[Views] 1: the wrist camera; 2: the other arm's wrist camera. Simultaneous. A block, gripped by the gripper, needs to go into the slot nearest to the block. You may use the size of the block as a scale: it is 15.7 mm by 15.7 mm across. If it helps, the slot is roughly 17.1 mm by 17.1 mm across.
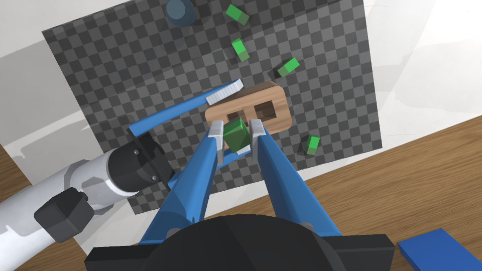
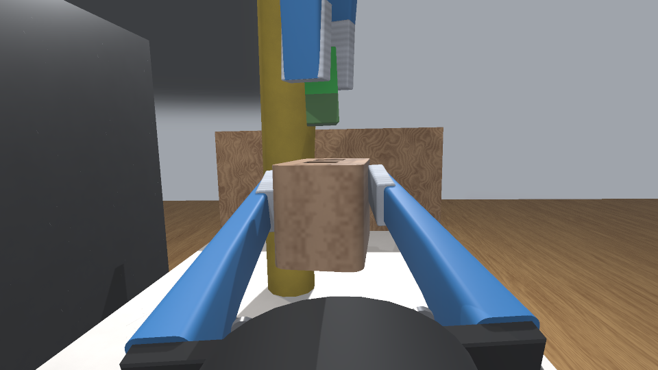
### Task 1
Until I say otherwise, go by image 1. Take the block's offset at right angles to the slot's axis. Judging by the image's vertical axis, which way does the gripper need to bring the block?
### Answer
Up

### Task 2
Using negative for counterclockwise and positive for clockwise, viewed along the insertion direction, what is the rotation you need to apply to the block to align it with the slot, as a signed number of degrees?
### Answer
+12°

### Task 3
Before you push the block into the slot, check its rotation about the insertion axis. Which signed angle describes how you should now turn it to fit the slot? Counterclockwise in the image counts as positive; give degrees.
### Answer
-12°

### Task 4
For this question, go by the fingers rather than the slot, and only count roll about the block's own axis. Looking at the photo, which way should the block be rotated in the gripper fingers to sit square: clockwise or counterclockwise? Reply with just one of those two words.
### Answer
clockwise

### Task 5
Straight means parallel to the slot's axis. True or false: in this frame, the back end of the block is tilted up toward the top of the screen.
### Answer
True

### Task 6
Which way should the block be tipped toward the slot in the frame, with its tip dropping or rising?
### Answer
rising
